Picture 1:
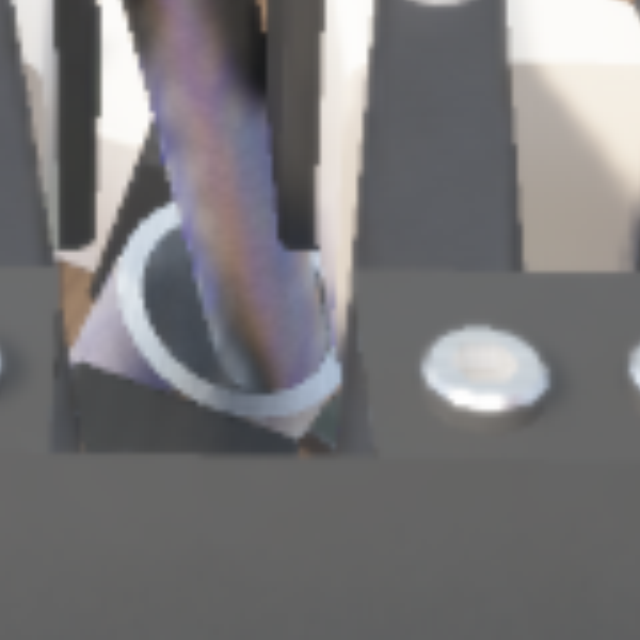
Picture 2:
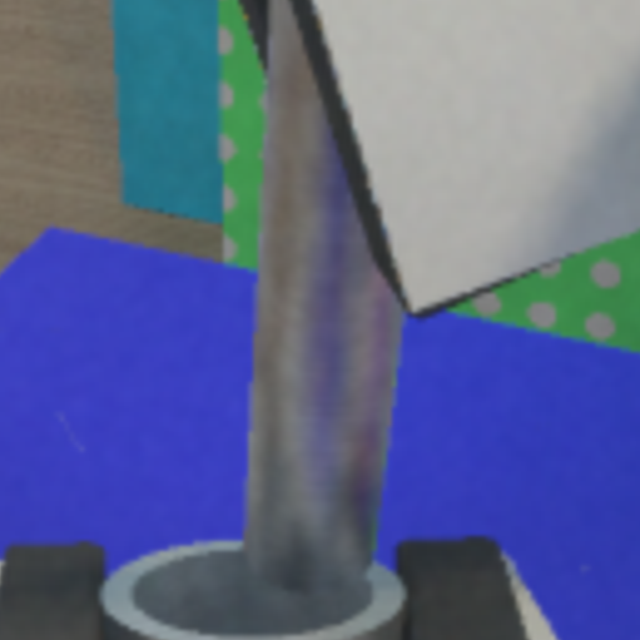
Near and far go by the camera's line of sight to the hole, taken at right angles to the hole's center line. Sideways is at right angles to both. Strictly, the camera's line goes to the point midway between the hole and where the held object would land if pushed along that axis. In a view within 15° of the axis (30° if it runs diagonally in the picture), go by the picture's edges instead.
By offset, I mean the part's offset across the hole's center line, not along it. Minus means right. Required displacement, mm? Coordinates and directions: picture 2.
3.9 mm
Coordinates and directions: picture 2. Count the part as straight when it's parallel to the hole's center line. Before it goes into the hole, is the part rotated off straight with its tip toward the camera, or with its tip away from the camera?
It's rotated with its tip away from the camera.
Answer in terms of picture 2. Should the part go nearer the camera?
Yes
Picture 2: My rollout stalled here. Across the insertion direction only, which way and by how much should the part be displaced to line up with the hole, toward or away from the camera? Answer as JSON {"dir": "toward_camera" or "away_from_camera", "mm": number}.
{"dir": "toward_camera", "mm": 3.1}
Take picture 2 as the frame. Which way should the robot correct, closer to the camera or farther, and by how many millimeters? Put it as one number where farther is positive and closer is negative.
-3.1 mm
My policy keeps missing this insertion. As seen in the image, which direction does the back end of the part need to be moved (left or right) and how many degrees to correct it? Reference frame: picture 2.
Left, 3 degrees
